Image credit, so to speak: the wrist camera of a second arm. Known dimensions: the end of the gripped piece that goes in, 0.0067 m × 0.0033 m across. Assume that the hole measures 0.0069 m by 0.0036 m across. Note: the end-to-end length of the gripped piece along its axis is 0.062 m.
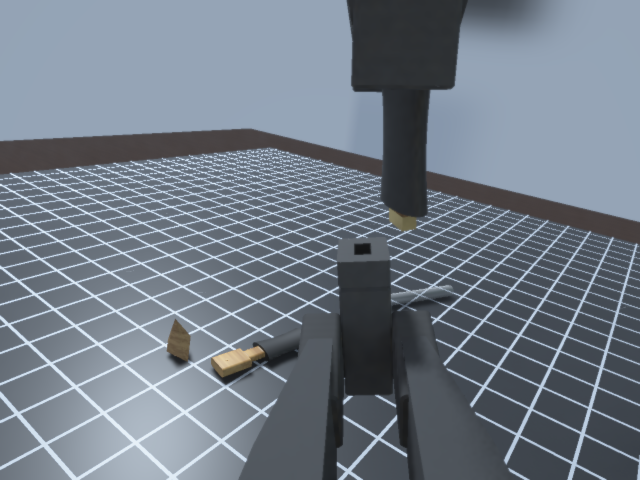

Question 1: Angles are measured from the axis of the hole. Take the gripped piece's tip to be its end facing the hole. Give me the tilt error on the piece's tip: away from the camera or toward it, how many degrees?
Away from the camera, 5°
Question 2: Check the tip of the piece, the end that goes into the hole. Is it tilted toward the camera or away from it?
Away from it
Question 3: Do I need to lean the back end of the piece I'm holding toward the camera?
No.
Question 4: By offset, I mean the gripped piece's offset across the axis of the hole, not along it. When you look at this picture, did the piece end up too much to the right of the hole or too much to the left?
right
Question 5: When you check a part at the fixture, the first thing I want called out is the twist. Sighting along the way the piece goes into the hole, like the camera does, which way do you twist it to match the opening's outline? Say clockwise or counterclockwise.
clockwise
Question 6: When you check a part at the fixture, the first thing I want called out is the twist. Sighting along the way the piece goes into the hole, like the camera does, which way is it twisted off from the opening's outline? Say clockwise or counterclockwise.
counterclockwise
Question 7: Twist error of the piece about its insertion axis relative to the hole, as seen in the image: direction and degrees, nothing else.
counterclockwise 21°
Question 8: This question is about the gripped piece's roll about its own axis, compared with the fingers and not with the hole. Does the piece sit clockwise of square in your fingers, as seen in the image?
No
